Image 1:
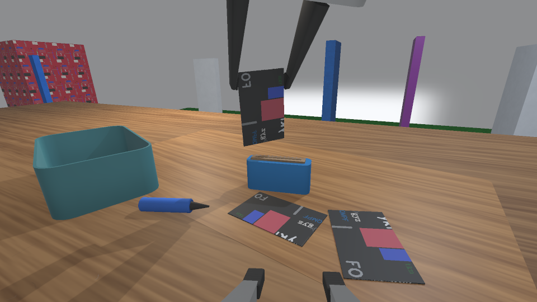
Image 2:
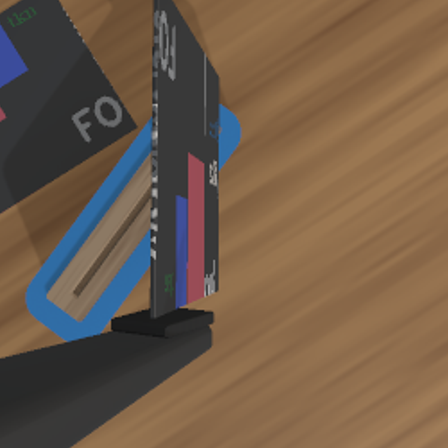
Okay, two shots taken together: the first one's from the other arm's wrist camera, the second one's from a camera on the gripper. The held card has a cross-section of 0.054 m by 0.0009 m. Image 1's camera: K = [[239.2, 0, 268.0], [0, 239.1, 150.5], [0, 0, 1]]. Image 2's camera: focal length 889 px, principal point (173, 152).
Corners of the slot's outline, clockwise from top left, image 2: (189, 132), (193, 135), (78, 293), (73, 290)
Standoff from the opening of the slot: 14.6 mm
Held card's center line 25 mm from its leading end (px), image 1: (263, 123)
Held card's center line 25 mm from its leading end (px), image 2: (204, 174)
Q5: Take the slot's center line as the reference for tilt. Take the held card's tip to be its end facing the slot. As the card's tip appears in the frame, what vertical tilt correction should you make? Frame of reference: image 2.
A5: Tip tilted up
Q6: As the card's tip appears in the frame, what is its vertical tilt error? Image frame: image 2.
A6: Tip tilted down
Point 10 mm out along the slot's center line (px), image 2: (130, 214)
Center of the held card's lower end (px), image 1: (264, 142)
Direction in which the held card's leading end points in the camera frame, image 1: [0.03, 0.89, 0.46]
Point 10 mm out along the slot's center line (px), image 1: (277, 150)
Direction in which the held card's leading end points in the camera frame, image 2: [0.16, 0.10, 0.98]
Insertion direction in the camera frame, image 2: [0.04, 0.03, 1.00]
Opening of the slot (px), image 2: (133, 212)
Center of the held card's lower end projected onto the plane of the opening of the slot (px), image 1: (264, 153)
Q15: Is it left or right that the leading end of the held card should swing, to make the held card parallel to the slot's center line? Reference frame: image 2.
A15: Left
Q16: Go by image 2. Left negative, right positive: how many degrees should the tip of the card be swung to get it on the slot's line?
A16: -7°
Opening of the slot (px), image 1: (277, 158)
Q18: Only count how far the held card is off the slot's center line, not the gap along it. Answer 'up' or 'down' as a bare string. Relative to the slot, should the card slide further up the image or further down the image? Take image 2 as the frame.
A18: down
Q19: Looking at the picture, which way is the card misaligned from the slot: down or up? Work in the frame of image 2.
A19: Up
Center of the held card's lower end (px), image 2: (217, 182)
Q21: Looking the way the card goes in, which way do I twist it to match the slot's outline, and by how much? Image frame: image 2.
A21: Clockwise, 36°
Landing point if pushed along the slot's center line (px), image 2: (216, 182)
